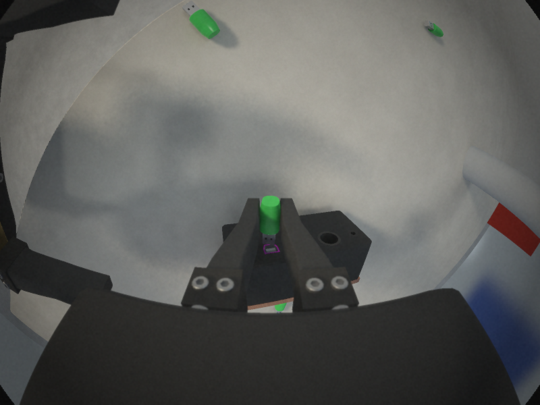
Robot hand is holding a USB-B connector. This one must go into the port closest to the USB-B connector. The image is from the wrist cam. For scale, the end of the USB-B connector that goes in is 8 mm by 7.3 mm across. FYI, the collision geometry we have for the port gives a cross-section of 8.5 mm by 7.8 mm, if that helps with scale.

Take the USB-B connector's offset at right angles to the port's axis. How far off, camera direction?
3.5 mm too far from the camera.
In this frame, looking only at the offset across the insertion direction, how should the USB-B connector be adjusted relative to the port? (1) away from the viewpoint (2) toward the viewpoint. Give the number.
2
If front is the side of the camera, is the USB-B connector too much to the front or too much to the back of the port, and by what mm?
Too much to the back, 3.5 mm.
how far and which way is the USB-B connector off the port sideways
1.1 mm left
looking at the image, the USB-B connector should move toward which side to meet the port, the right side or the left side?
the right side
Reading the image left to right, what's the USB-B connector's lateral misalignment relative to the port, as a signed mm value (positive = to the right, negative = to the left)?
-1.1 mm
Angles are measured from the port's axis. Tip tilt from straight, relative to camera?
11° away from the camera.
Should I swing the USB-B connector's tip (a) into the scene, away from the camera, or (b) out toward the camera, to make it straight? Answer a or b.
b
